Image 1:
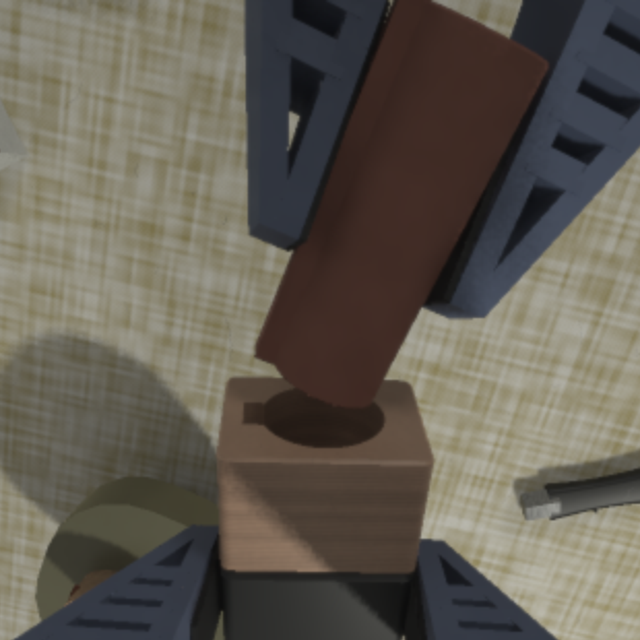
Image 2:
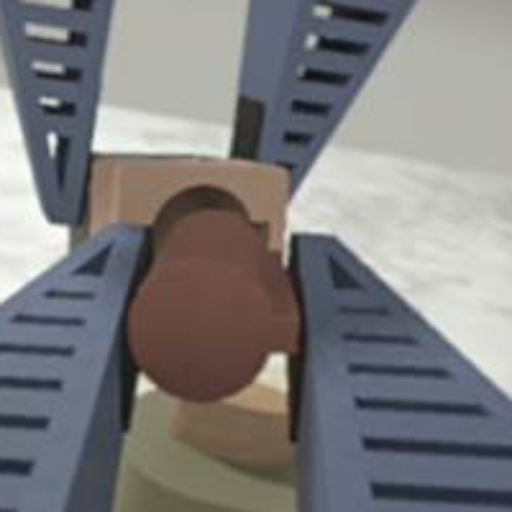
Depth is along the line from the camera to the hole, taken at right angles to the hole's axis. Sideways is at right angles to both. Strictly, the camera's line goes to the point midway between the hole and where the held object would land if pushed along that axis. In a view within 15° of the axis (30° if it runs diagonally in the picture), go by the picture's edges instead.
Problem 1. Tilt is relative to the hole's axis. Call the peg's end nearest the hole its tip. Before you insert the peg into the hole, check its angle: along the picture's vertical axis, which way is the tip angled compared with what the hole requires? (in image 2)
Up
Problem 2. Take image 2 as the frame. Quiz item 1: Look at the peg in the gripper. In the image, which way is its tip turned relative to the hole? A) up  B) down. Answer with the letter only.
A
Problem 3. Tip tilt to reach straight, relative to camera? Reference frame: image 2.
18° toward the camera.
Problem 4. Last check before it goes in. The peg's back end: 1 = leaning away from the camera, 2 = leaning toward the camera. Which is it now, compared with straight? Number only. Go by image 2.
2
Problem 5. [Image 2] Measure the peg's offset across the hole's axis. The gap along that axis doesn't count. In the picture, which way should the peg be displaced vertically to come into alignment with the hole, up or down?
Up
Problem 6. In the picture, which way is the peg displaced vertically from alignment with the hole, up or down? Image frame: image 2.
Down
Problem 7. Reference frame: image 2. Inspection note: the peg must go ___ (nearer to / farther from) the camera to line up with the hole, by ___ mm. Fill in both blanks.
Nearer to, 1.0 mm
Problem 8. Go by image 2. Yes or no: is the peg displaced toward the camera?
No
